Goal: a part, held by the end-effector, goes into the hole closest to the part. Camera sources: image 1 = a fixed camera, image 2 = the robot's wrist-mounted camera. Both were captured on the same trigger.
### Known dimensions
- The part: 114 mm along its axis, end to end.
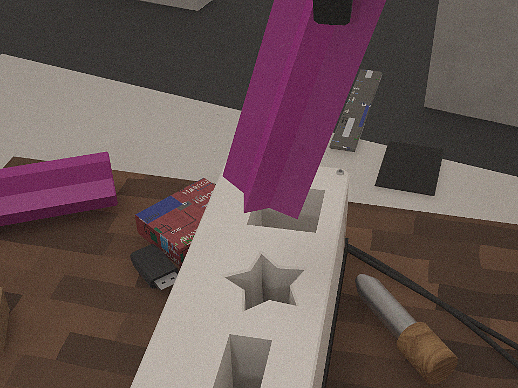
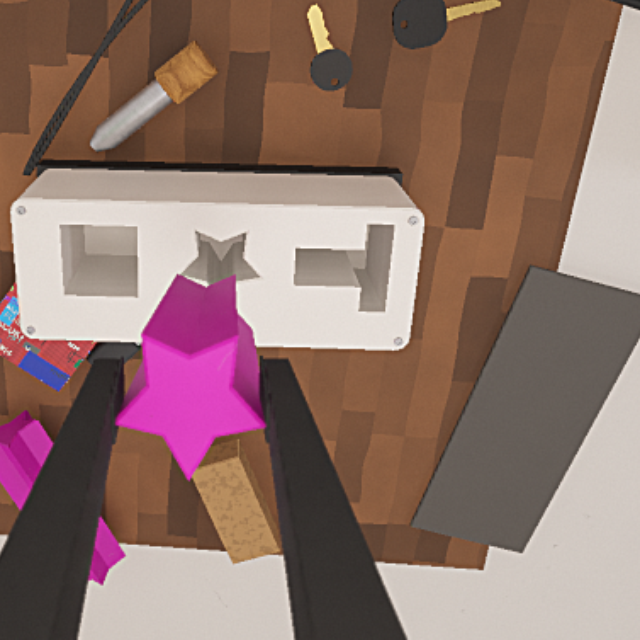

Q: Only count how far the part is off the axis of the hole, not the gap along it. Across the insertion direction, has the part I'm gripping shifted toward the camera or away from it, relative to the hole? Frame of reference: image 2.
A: It has shifted away from the camera.
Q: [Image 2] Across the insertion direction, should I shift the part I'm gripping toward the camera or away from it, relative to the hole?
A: I should shift it toward the camera.
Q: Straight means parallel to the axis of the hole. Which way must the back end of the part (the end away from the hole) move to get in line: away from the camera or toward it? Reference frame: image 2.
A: Away from the camera
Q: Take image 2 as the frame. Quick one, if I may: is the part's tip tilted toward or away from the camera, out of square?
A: Away
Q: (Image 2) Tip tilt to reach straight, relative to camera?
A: 16° toward the camera.
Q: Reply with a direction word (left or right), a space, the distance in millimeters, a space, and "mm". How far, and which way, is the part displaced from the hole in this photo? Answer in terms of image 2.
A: left 4.9 mm
